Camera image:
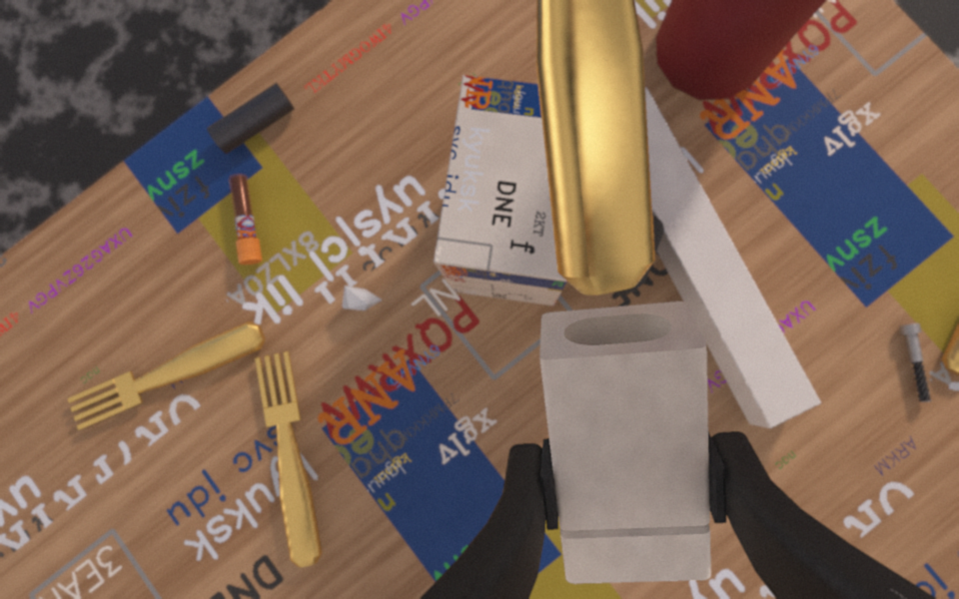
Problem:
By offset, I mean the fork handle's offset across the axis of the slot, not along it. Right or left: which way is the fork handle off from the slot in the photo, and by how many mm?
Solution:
Left, 1.0 mm

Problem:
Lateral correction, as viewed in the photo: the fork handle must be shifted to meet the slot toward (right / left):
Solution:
Right

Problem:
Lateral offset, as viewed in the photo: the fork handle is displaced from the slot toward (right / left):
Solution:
Left

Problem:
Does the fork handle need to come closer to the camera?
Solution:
No.

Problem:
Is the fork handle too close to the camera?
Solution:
Yes.

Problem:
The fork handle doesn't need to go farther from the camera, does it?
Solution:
Yes, it does.

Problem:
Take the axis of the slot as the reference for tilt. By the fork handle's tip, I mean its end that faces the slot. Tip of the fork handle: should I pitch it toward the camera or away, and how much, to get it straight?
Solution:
Away, 2.8°

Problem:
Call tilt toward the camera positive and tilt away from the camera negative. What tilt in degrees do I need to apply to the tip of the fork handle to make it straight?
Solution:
-2.8°

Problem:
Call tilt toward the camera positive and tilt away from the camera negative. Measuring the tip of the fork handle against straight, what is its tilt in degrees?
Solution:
+2.8°
